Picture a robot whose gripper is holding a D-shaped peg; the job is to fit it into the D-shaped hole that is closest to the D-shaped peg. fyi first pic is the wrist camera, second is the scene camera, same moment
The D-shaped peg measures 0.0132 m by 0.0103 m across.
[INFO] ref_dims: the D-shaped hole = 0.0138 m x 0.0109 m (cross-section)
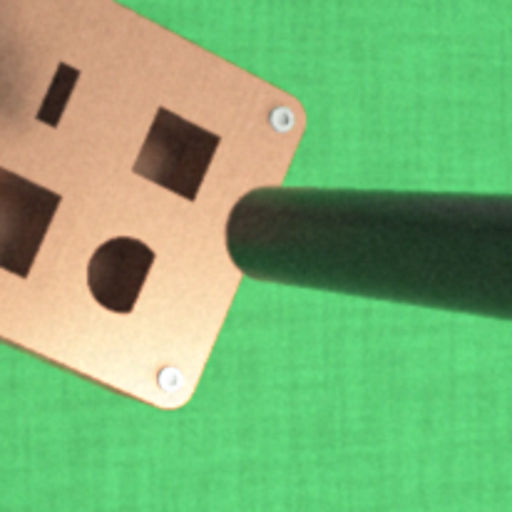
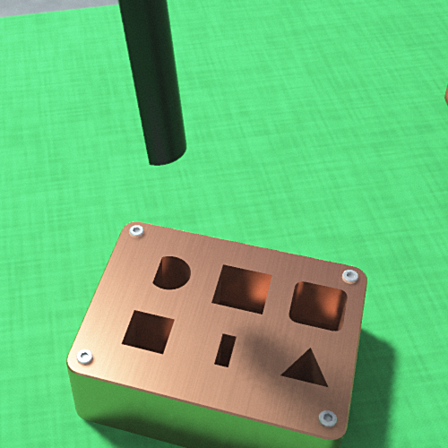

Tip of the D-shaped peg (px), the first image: (267, 233)
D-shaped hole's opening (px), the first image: (124, 275)
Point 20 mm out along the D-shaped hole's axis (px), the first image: (158, 276)
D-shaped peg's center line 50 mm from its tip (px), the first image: (495, 255)
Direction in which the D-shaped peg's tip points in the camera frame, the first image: [-0.40, -0.09, 0.91]
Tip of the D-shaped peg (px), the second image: (161, 148)
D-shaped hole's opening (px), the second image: (169, 272)
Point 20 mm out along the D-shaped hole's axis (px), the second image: (169, 231)
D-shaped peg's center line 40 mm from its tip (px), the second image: (136, 5)
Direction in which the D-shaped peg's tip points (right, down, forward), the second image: [0.16, 0.68, 0.72]
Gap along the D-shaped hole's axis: 59.3 mm
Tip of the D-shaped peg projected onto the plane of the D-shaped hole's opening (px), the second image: (162, 289)
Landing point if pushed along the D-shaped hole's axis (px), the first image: (140, 239)

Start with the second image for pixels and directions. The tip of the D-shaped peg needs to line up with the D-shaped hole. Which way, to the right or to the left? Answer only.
Right

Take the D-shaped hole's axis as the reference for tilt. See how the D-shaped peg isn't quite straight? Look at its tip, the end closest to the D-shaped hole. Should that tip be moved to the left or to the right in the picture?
Left

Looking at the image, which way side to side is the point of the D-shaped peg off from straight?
Right

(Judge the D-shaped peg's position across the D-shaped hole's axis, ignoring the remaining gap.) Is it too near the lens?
Yes

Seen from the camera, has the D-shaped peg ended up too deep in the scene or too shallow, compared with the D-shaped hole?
Too shallow

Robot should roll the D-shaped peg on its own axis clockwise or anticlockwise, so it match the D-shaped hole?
clockwise

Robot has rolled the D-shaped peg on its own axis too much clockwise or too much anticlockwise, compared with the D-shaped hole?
anticlockwise

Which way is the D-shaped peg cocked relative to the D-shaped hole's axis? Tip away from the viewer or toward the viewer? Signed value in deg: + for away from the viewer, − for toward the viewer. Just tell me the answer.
-3

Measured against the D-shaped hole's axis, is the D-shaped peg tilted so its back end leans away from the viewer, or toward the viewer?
Away

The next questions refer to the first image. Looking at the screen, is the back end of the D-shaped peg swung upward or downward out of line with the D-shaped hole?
downward
